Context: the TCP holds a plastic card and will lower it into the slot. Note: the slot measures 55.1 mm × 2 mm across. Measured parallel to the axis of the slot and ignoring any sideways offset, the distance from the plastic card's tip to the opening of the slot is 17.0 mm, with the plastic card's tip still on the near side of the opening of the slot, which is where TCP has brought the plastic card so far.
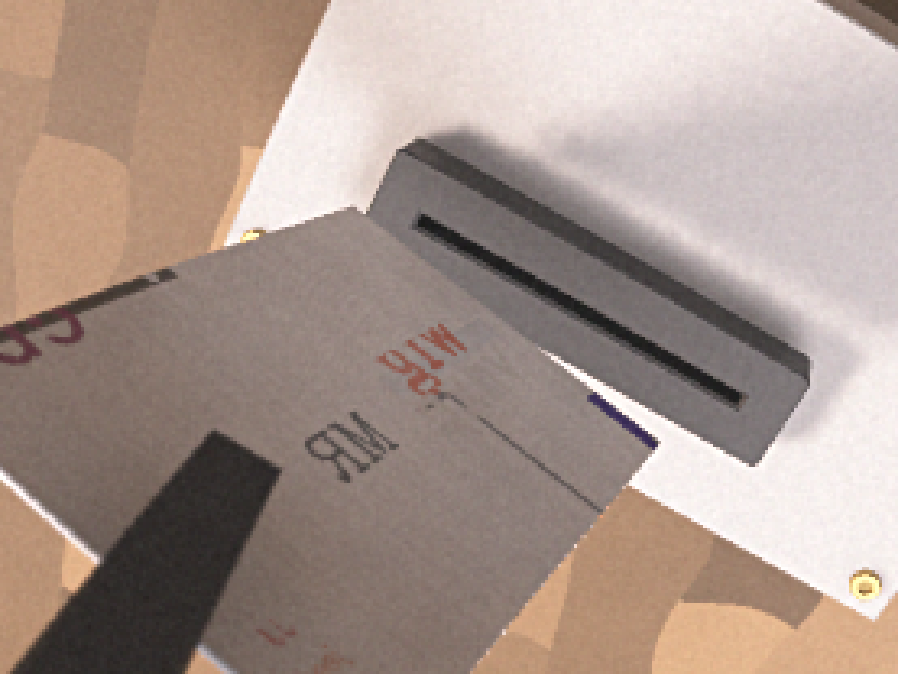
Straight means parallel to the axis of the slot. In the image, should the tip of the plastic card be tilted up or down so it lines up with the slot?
up
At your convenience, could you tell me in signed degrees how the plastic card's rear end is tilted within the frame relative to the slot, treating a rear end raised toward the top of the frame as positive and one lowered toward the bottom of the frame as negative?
+5°
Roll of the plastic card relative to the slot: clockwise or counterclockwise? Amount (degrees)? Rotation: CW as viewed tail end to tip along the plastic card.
Clockwise, 5 degrees
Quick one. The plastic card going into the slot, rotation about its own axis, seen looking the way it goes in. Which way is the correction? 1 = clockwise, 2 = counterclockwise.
2
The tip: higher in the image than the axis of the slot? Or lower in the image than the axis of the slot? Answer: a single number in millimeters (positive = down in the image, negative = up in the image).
-3.4
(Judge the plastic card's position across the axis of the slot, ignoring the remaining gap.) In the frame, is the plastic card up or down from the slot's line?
It's up from the line in the frame.
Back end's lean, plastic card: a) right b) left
b
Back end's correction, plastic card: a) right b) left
a
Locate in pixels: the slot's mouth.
[579, 310]
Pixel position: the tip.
[502, 323]
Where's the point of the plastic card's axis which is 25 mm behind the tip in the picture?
[425, 370]
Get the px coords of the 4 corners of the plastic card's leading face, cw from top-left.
[361, 210], [653, 435], [650, 440], [358, 216]
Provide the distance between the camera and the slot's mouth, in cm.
19.3 cm
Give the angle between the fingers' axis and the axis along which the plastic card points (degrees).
16 degrees
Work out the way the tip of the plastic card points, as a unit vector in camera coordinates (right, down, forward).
[0.23, -0.34, 0.91]
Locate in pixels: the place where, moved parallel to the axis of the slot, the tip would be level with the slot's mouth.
[529, 287]
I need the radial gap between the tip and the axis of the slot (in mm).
8.1 mm
